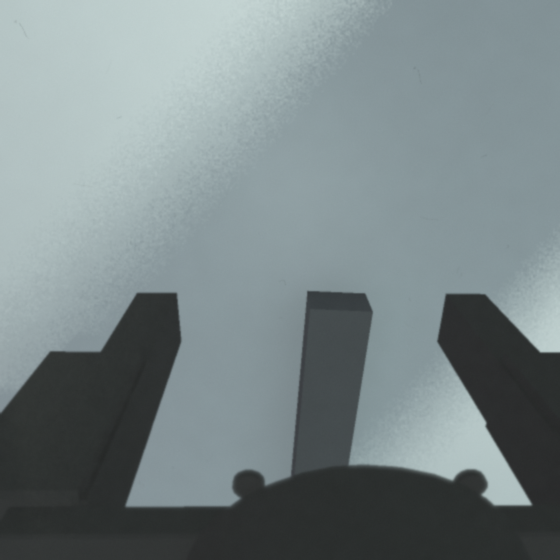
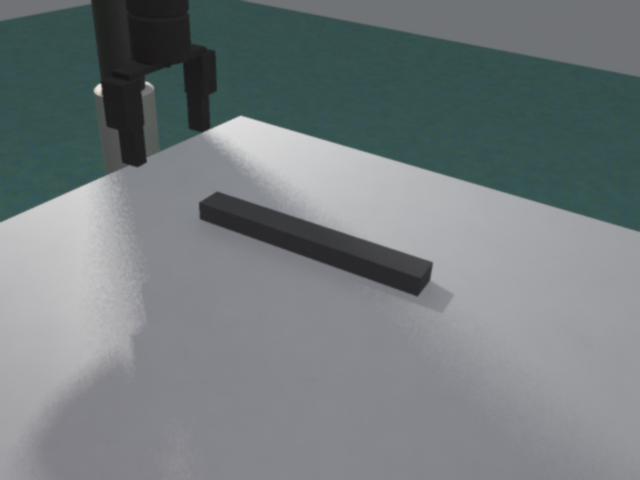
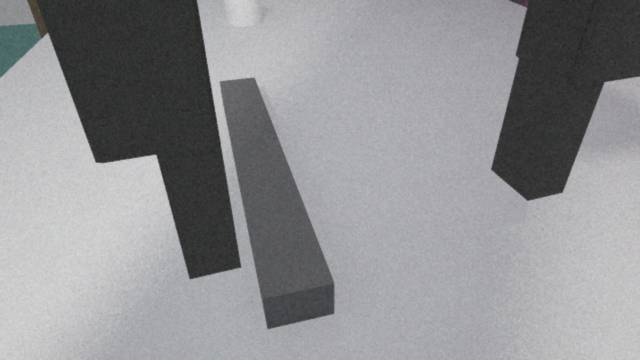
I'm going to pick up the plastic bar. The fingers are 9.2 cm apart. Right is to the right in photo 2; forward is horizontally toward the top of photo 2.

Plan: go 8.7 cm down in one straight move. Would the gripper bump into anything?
Yes
